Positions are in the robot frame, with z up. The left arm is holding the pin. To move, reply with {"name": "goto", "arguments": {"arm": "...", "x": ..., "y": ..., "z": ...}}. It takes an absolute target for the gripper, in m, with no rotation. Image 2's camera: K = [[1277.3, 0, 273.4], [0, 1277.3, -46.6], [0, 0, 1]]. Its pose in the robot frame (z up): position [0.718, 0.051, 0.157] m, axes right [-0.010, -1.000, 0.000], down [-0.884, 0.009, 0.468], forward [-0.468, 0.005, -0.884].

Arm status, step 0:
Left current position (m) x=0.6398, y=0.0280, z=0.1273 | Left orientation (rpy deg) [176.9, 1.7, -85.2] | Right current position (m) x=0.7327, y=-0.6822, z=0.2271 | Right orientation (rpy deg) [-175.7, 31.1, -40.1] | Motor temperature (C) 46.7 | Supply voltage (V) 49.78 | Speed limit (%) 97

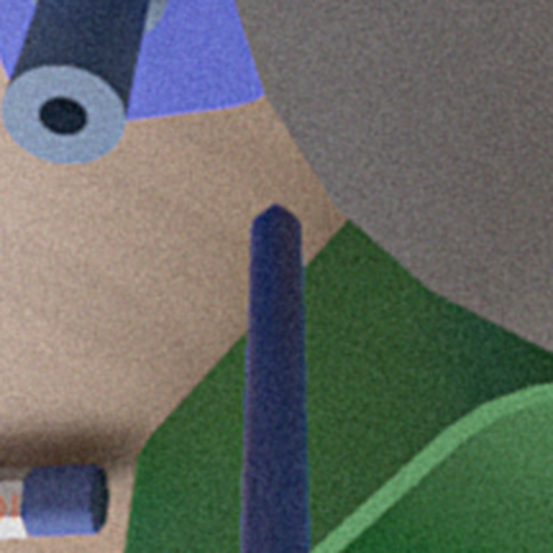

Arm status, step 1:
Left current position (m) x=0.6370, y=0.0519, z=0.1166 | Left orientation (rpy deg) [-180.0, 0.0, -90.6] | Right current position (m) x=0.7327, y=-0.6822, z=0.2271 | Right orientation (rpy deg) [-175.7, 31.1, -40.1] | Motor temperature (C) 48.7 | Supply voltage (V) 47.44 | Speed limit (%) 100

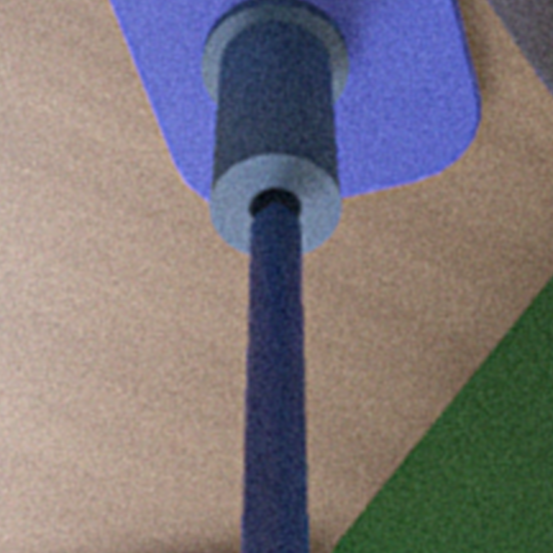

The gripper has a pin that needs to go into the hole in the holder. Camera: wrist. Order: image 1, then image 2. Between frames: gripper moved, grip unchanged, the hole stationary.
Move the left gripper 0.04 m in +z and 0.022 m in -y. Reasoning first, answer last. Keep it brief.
Now at x=0.6370, y=0.0519, z=0.1166
Move by x=0.0000, y=-0.0220, z=0.0400
x: 0.6370 + 0.0000 = 0.6370
y: 0.0519 - 0.0220 = 0.0299
z: 0.1166 + 0.0400 = 0.1566
Final answer: {"name": "goto", "arguments": {"arm": "left", "x": 0.6370, "y": 0.0299, "z": 0.1566}}
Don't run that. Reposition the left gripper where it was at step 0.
{"name": "goto", "arguments": {"arm": "left", "x": 0.6398, "y": 0.0280, "z": 0.1273}}
